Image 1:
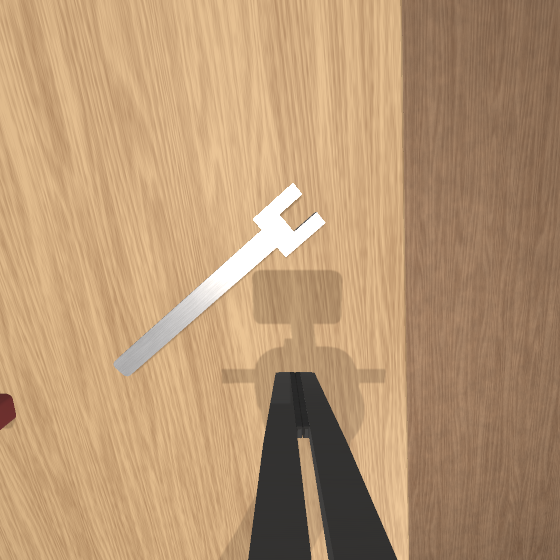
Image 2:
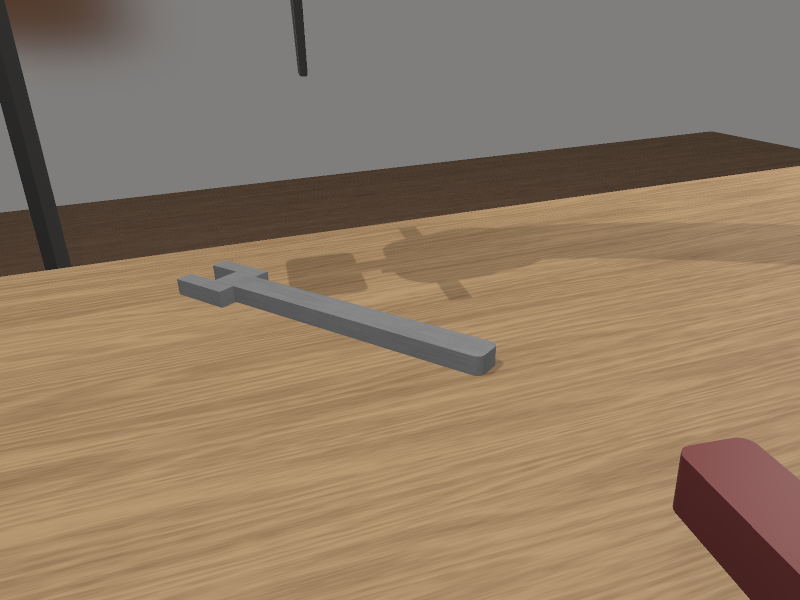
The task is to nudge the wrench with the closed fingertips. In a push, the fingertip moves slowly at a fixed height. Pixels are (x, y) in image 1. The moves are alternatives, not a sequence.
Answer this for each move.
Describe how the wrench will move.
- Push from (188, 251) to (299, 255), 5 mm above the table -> It slides, and turns clockwise by about 20° (seen from above).
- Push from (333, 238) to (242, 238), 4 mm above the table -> It slides, and turns counterclockwise by about 15° (seen from above).
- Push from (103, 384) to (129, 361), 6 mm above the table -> It slides along with almost no turn.
